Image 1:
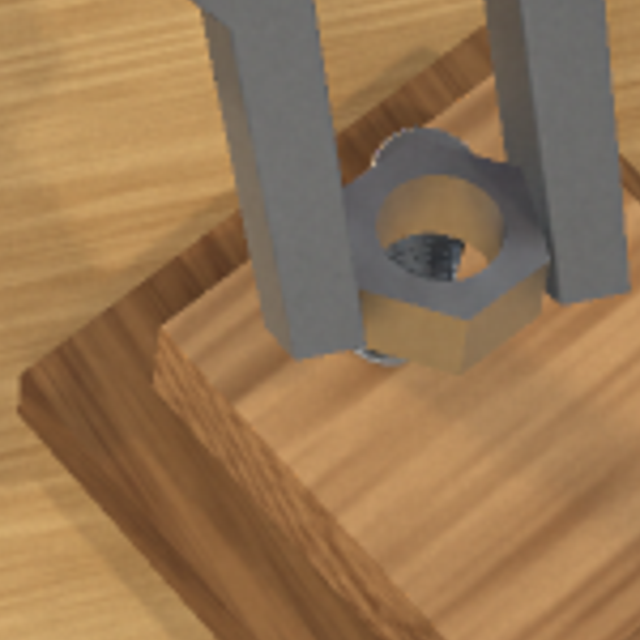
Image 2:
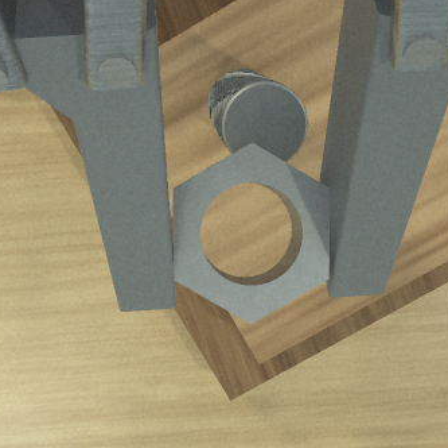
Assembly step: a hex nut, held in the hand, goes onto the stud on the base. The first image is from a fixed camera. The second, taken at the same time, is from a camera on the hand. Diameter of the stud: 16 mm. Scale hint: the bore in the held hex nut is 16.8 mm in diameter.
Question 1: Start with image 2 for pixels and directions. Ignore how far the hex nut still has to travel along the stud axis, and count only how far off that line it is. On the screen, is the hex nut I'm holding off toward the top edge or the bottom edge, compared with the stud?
bottom
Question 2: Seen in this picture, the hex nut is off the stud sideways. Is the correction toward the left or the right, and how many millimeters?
Toward the right, 4 mm
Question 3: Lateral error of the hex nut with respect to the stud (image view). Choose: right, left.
Left
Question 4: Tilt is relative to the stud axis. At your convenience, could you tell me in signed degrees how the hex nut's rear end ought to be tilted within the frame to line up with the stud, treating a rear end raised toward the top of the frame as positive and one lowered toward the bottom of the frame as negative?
-9°
